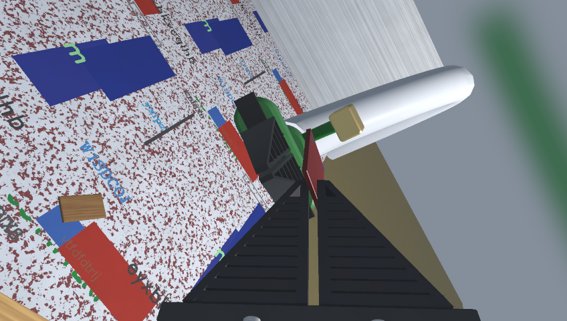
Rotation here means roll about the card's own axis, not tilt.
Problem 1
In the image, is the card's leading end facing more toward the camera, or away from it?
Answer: Away
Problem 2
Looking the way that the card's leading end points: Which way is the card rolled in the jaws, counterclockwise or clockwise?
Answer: Counterclockwise
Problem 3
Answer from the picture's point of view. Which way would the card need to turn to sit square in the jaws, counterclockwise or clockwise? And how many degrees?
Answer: Clockwise, 16 deg
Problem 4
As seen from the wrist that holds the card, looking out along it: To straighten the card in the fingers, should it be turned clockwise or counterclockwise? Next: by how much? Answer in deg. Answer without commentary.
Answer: Clockwise, 16 deg
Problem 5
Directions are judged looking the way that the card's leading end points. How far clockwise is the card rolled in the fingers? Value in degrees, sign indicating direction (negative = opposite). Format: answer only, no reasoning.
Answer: -16
